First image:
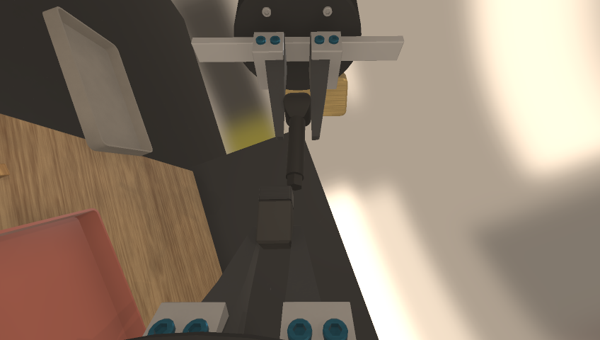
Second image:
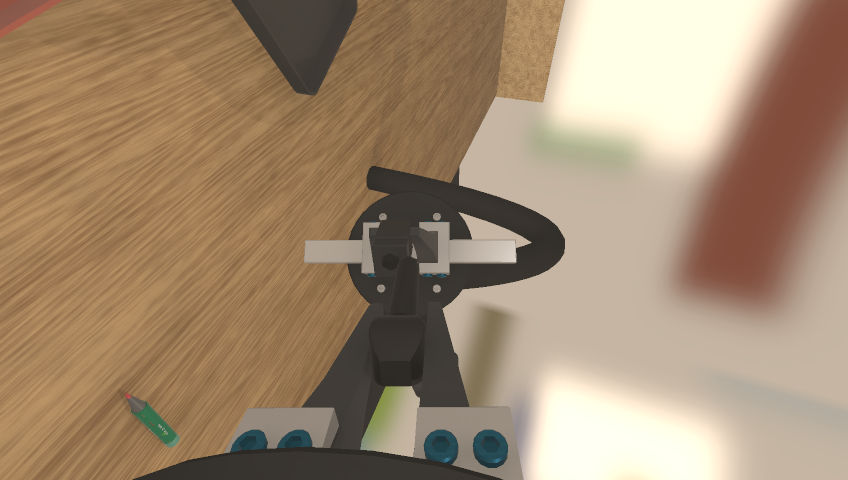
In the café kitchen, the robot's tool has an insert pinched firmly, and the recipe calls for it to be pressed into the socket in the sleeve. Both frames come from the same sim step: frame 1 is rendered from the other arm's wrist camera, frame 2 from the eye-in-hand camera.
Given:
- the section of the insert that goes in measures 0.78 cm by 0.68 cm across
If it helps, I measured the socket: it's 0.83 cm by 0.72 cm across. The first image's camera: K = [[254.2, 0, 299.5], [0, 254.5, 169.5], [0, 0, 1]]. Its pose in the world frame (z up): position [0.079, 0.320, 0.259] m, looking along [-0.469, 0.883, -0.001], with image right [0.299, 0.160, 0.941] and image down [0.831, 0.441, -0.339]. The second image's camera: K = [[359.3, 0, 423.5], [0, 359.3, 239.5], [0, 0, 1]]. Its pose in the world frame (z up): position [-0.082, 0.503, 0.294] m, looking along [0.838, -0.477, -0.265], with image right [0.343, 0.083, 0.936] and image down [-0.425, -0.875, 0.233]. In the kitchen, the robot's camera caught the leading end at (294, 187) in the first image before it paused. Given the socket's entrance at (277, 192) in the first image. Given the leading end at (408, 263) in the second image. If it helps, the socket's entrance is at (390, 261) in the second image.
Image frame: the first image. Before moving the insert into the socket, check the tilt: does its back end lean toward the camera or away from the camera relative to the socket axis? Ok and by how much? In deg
away, 3°
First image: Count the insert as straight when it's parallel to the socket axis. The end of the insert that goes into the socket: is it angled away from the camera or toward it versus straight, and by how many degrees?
Toward the camera, 3°
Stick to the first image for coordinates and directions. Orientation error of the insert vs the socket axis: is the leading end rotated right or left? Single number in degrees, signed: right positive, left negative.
-2
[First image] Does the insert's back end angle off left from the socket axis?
no
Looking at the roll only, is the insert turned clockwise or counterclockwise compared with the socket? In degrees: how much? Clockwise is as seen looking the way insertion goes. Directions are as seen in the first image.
0°
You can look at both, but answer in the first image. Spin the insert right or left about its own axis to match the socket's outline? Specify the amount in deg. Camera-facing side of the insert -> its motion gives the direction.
0°
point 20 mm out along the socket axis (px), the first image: (279, 154)
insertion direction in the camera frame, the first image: [0.00, 0.89, -0.45]
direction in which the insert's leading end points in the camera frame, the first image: [-0.03, 0.87, -0.50]
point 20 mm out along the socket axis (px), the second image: (382, 292)
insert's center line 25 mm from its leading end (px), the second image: (404, 300)
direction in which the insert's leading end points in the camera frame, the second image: [0.02, -0.42, 0.91]
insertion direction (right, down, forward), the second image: [0.05, -0.48, 0.88]
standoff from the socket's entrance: 2.4 mm
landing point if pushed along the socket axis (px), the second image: (409, 260)
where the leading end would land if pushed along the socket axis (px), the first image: (294, 192)
